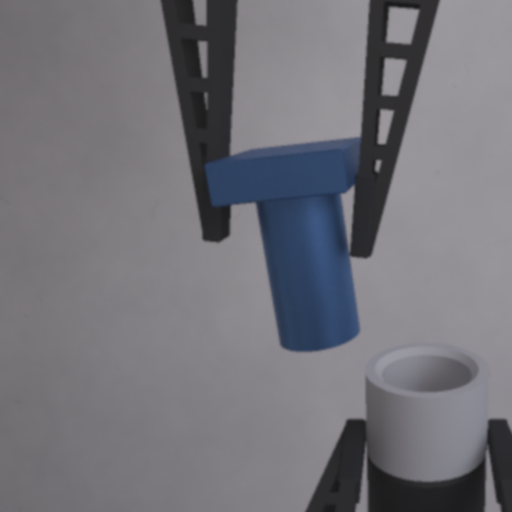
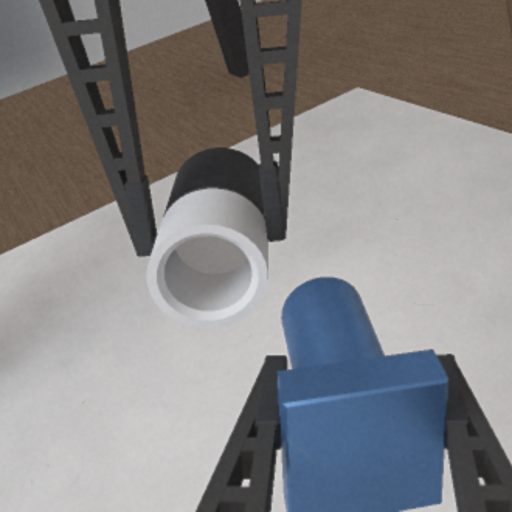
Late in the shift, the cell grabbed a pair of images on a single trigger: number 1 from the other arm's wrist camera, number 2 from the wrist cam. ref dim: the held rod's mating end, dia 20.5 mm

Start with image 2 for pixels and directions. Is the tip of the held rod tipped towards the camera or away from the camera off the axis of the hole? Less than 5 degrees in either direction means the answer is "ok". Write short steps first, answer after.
Tip at (322, 312)
30 mm back along its center line: (348, 395)
If it were straight, that would be at (331, 397)
The difference has a component of 1.4 px towards the camera
At about 3.88 px/mm, that's 1.4 / 3.88 = 0.4 mm
Its back end leans asin(0.4 / 30) = 1° that way, so its tip points away from the camera
Final answer: ok
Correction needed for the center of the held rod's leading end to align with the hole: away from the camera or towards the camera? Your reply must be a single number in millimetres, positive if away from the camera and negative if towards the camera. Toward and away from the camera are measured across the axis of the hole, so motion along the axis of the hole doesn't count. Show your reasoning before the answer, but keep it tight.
Image 2: tip at (322, 312), hole at (207, 278)
Image 1: tip at (320, 335), hole at (426, 367)
Let g be the gap along the axis, d the offset away from image 2's camera, and s the offset to the right in image 2
s ≈ 28.1 mm
In image 2 it looks 4.9 mm out along the axis: 0.53 g + 0.84 d - 0.13 s = 4.9
In image 1 it looks 7.8 mm out along the axis: 0.9 g + 0.43 d + 0.05 s = 7.8
Solving: g = 3.2 mm, d = 8.2 mm
Final answer: -8.2
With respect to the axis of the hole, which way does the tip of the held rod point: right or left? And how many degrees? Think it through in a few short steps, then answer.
Tip at (322, 312)
30 mm back along its center line: (348, 395)
If it were straight, that would be at (331, 397)
The difference has a component of 16.6 px right
At about 4.79 px/mm, that's 16.6 / 4.79 = 3.5 mm
Its back end leans asin(3.5 / 30) = 7° that way, so its tip points left
Final answer: left, 7 degrees
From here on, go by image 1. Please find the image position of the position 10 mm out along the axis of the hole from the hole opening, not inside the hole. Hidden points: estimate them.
(427, 327)
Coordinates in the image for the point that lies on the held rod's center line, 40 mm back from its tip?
(295, 179)
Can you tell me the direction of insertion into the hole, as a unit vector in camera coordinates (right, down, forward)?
[0.00, 0.98, 0.21]
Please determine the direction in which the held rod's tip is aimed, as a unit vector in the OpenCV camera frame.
[0.12, 0.97, 0.21]
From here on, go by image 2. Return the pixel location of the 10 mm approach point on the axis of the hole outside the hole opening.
(204, 301)
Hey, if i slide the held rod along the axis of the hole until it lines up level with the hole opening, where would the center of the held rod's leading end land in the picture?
(321, 305)
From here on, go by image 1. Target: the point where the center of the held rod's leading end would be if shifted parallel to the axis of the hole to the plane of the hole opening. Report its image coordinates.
(320, 347)
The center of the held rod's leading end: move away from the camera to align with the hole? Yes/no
no
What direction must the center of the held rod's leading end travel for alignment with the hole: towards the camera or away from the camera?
towards
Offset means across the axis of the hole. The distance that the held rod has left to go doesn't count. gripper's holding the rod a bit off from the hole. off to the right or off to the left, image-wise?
to the left
